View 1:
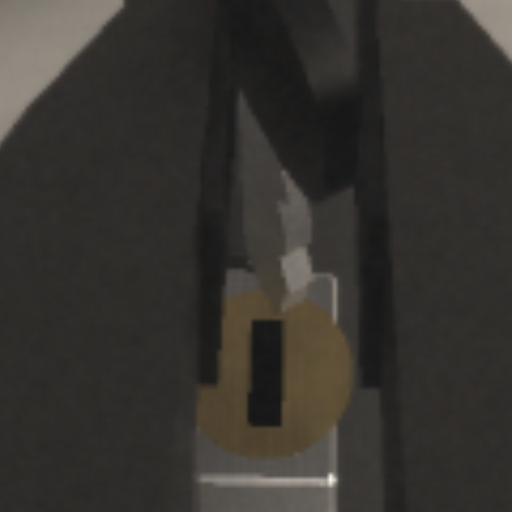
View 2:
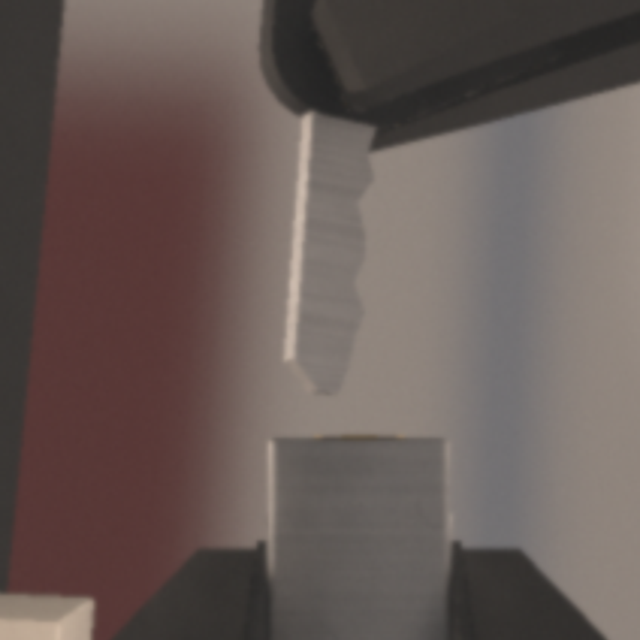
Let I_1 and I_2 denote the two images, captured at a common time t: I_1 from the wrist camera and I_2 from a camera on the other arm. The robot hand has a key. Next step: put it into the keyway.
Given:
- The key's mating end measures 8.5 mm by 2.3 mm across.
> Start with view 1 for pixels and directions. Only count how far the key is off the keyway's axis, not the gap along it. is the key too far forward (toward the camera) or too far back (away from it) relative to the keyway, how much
too far back, 3.8 mm
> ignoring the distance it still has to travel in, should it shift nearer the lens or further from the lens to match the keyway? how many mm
nearer the lens, 3.8 mm
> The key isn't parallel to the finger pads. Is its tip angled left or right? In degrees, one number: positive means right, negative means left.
1
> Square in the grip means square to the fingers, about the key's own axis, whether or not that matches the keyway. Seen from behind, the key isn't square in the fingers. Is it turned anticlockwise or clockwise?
anticlockwise
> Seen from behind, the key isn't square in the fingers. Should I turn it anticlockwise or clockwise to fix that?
clockwise
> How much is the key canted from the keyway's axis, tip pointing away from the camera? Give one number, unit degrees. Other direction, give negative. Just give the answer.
3
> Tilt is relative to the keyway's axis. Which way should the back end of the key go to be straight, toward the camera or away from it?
Away from the camera, by 3°.
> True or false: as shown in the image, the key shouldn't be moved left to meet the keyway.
False
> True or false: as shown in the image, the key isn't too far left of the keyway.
True
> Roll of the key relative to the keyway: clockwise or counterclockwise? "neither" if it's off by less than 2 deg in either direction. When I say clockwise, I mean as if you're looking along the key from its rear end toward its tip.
Counterclockwise
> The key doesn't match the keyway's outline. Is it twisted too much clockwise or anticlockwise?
anticlockwise
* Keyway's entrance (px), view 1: [266, 371]
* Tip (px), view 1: [280, 295]
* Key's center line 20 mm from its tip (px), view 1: [278, 178]
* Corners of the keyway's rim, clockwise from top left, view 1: [251, 319], [284, 319], [282, 426], [247, 425]
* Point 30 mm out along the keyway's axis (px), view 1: [265, 175]
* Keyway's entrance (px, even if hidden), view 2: [359, 443]
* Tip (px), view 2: [323, 392]
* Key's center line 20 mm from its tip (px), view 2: [335, 208]
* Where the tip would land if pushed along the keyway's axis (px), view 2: [322, 444]
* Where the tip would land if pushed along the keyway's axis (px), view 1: [280, 328]
